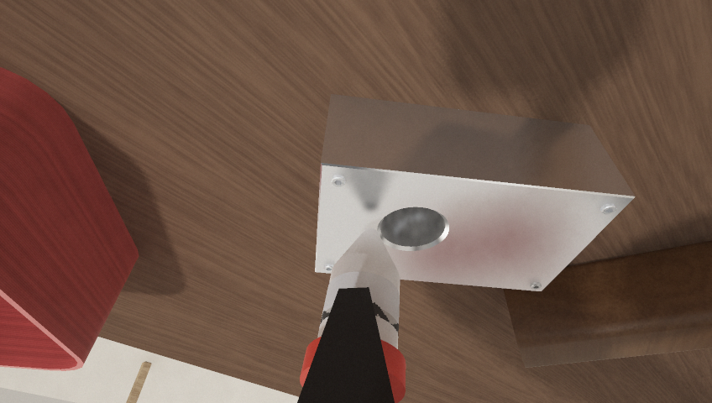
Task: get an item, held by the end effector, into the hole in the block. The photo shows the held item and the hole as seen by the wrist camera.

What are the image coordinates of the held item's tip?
(370, 233)
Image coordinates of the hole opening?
(412, 230)
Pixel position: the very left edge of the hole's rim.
(380, 231)
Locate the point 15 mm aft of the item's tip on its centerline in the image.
(366, 270)
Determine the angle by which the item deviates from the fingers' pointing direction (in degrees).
12 degrees
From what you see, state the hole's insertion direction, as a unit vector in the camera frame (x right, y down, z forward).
[0.03, -0.74, 0.67]
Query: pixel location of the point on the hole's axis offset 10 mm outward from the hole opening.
(414, 255)
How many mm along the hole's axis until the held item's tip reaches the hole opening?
5.6 mm
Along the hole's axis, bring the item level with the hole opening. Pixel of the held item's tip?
(370, 219)
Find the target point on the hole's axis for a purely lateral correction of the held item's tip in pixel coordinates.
(413, 244)
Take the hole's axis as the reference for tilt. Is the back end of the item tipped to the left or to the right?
left
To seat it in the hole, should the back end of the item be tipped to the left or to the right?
right
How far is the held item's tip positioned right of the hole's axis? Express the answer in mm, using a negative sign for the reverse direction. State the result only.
-13.8
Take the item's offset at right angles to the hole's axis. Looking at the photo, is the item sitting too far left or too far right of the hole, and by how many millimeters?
Too far left, 13.8 mm
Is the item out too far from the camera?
No
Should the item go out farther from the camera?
Yes
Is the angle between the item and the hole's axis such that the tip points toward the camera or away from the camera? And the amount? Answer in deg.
away, 8 degrees
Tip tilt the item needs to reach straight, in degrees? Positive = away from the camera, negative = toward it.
-8°
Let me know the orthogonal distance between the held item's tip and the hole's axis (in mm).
15.2 mm
